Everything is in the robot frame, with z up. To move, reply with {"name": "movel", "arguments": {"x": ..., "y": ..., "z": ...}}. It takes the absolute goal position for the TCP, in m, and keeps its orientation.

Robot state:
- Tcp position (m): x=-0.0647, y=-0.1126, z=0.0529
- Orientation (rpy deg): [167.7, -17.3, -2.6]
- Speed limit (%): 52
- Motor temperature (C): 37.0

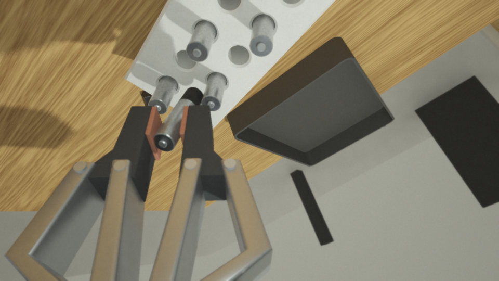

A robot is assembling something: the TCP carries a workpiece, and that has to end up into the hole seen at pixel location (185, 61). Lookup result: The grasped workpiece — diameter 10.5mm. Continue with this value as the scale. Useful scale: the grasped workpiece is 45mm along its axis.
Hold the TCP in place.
{"name": "movel", "arguments": {"x": -0.0647, "y": -0.1126, "z": 0.0529}}

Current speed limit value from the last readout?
52%
